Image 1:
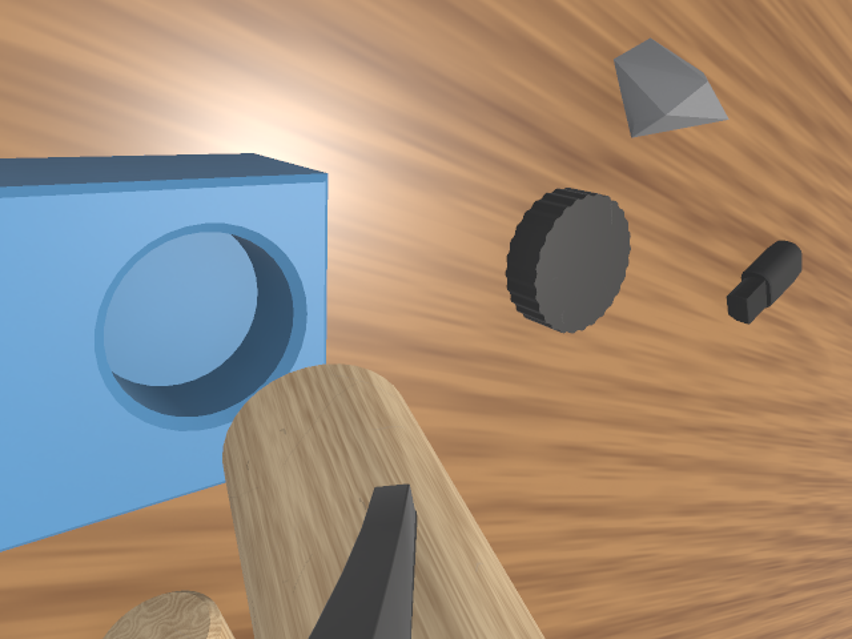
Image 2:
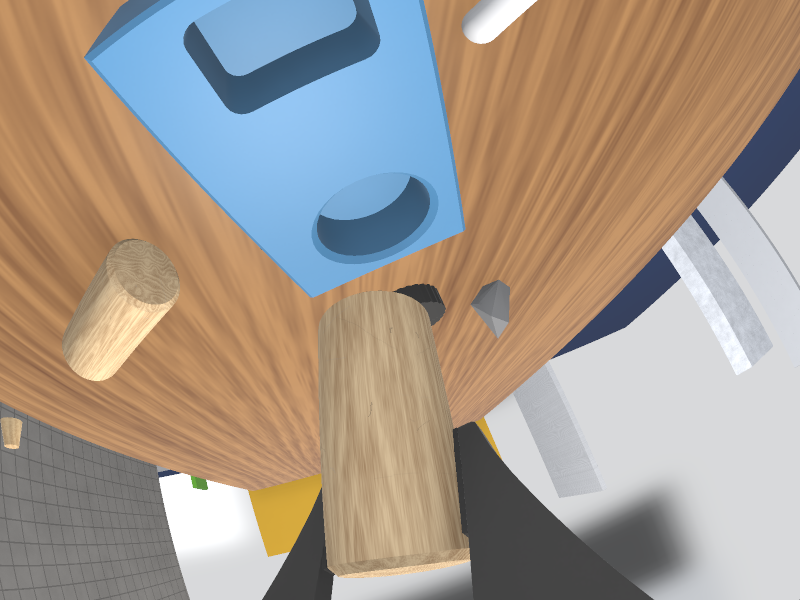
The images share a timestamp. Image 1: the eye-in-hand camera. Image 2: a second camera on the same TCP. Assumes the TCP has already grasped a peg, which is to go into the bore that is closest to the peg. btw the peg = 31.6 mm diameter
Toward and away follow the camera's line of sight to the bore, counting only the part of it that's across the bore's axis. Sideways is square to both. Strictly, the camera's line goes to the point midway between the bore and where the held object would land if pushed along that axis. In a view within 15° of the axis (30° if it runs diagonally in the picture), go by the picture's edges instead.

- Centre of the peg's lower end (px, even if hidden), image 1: (317, 438)
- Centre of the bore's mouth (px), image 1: (210, 330)
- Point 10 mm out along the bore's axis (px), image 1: (232, 347)
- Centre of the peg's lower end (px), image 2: (373, 324)
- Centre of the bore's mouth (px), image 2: (376, 223)
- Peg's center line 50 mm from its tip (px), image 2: (395, 499)
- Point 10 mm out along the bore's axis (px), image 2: (387, 248)
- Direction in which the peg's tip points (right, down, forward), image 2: [-0.13, -0.74, 0.66]
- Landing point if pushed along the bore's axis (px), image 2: (347, 251)
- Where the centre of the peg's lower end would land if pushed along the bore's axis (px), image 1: (249, 382)

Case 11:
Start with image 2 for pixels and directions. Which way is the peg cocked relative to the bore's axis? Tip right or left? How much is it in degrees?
Right, 10°

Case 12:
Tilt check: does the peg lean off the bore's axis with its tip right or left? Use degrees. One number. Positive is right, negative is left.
10

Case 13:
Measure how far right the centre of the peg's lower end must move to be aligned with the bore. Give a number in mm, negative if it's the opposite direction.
11.5

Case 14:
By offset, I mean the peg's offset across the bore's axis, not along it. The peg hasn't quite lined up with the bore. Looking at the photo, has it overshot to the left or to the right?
It has overshot to the left.

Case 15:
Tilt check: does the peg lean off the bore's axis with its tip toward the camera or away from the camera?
Away

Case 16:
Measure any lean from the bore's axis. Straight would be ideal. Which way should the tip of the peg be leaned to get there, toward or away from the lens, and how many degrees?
Toward the lens, 16°

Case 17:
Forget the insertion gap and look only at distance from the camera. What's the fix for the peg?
Move it toward the camera.

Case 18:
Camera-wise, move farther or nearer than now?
Nearer

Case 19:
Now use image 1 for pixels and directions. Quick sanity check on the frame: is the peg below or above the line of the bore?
Below

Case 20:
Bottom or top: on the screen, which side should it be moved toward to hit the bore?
top
